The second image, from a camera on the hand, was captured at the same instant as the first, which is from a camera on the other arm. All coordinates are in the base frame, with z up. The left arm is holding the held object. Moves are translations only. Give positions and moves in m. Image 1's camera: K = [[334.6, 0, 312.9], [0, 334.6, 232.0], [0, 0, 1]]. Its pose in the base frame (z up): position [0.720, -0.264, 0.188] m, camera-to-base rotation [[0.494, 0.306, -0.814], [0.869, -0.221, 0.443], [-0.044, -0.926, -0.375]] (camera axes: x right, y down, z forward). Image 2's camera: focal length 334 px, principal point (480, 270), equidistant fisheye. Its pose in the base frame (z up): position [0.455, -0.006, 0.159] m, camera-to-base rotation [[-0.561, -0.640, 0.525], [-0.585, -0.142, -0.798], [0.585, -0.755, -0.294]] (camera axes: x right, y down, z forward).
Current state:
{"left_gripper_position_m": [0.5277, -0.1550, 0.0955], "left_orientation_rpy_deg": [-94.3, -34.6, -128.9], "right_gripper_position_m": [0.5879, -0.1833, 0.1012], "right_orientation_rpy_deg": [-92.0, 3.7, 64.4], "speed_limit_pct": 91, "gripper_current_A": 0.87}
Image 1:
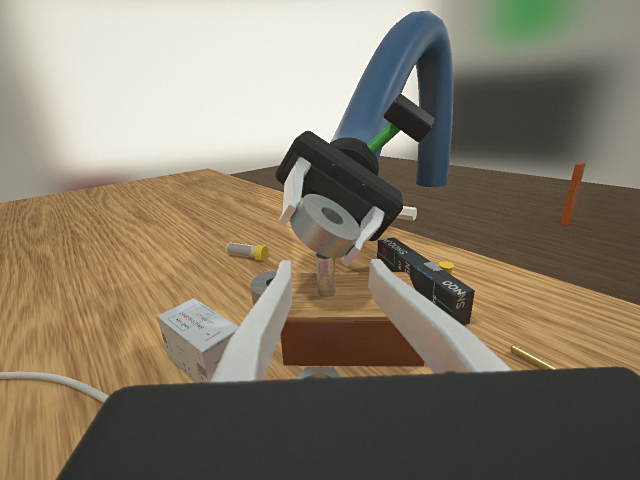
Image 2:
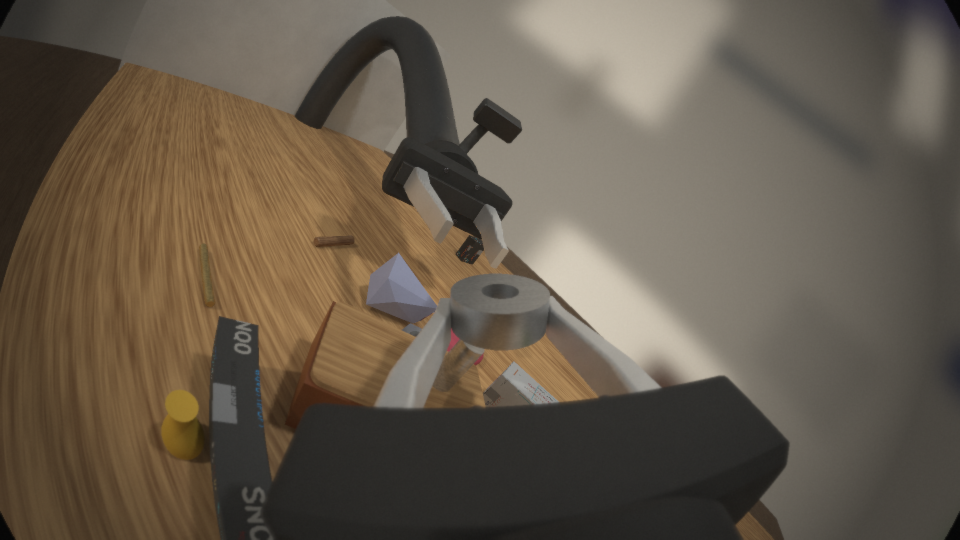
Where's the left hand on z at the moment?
0.0955
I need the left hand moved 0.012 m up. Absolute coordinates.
[0.5277, -0.1550, 0.1075]
